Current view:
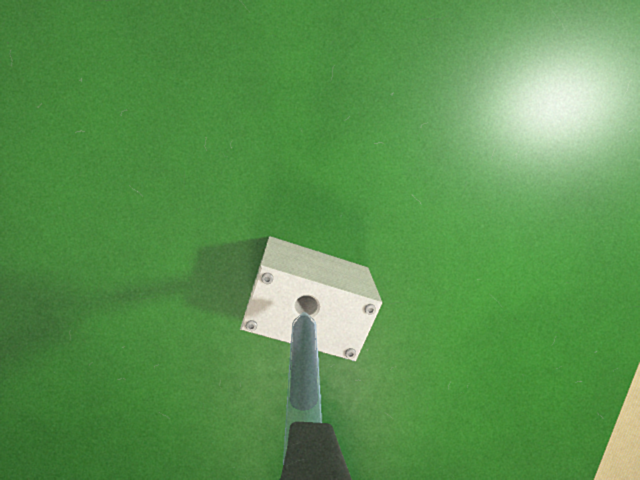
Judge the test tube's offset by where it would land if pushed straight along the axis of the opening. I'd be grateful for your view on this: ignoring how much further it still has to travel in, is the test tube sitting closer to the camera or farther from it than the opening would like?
closer
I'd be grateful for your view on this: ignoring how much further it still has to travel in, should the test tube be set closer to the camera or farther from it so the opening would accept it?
farther
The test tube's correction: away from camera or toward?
Away from the camera.
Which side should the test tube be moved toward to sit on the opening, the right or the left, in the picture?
right
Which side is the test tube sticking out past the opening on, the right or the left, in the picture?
left
